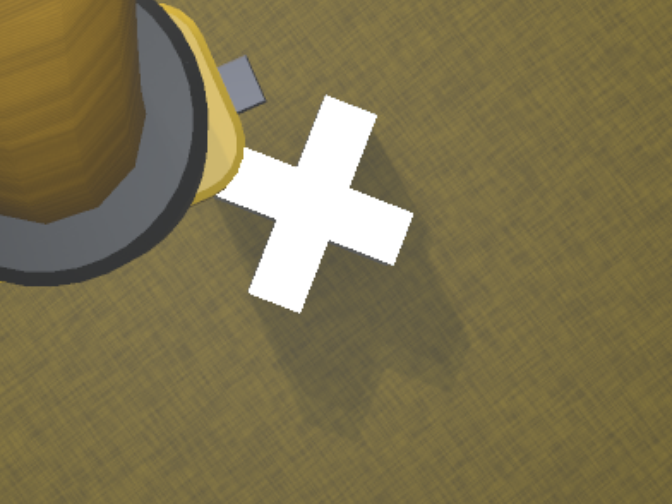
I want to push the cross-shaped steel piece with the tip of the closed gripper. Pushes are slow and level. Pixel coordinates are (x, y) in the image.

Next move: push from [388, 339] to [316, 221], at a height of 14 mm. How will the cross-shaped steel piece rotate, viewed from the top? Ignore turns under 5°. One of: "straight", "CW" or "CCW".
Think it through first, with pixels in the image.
In the image, it goes mostly up.
The center of mass is at [310, 205].
The push's line passes through the center of mass.
Pushing up, through the center of mass, slides it with almost no turn.
Answer: straight
